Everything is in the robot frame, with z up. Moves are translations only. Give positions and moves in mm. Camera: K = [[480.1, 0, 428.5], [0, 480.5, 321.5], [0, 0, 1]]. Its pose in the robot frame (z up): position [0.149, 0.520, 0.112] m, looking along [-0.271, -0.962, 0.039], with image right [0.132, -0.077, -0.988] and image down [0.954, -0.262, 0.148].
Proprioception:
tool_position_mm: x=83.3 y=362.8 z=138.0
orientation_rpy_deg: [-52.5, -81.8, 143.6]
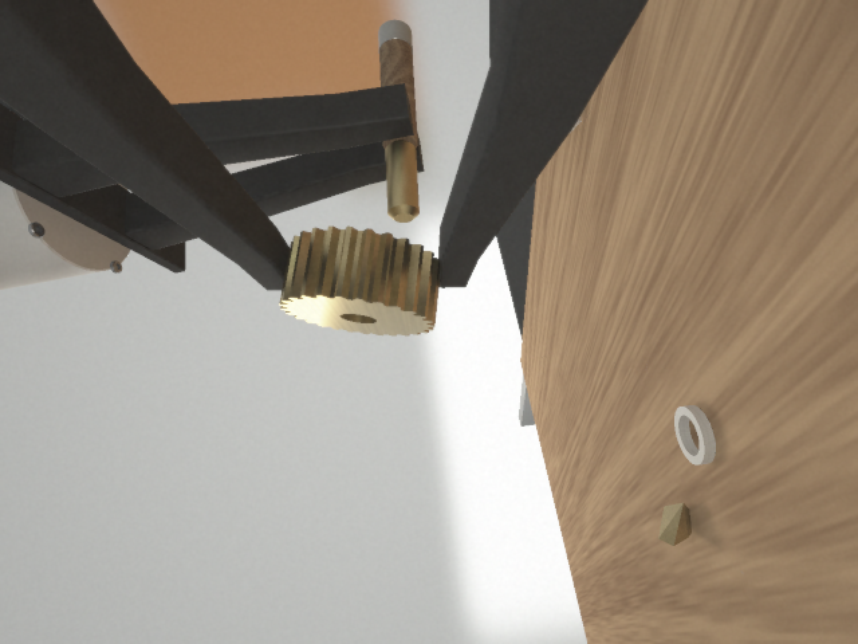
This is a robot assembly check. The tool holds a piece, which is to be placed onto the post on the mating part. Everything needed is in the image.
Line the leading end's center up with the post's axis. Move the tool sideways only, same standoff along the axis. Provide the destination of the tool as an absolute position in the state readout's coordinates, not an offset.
x=84.4 y=371.6 z=123.9
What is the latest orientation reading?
[-52.5, -81.8, 143.6]
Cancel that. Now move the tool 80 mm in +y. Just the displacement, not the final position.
x=0.0 y=80.0 z=0.0
